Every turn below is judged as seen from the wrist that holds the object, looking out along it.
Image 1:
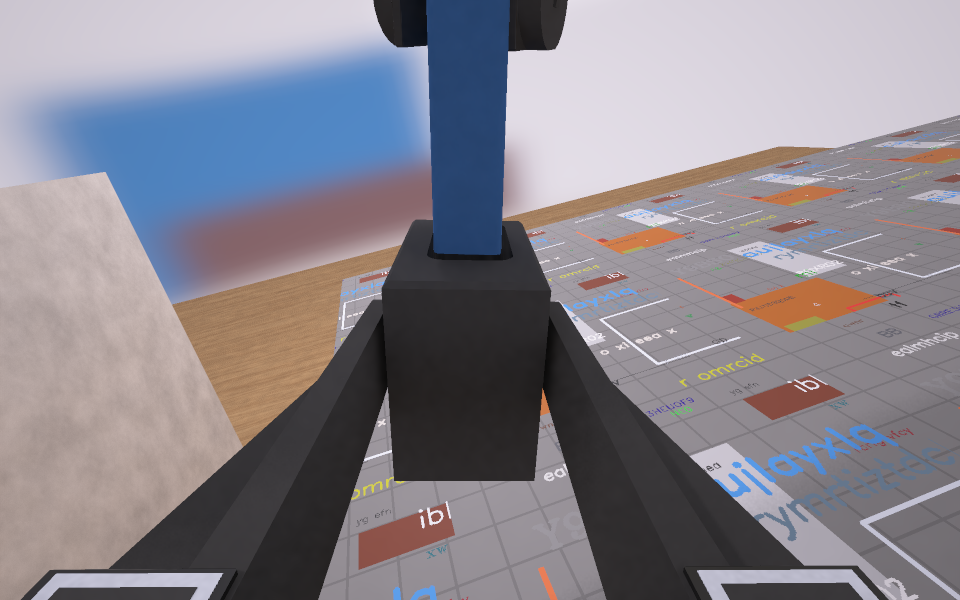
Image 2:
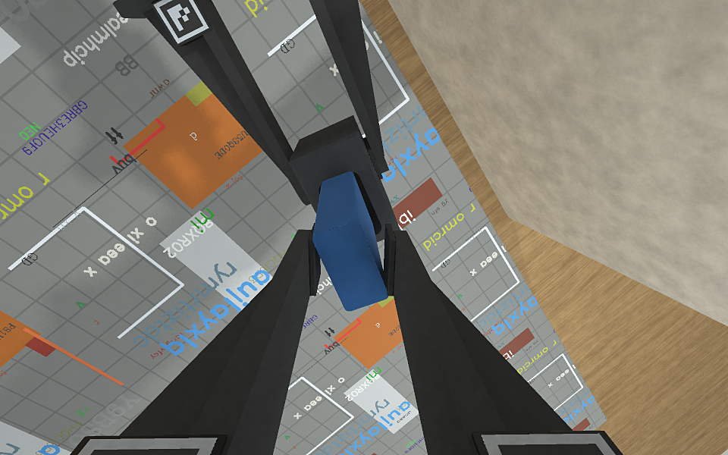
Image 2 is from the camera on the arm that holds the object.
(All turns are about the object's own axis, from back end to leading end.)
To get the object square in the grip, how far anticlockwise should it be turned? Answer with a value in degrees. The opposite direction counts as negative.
-21
